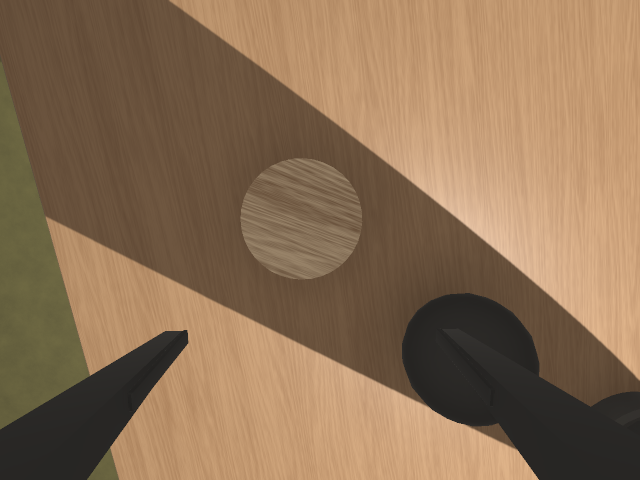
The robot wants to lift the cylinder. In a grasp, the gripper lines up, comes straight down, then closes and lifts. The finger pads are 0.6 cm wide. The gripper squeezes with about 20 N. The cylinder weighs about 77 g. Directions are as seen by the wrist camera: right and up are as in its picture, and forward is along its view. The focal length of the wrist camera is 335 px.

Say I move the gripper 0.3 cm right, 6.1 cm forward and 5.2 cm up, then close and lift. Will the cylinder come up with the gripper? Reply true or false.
true
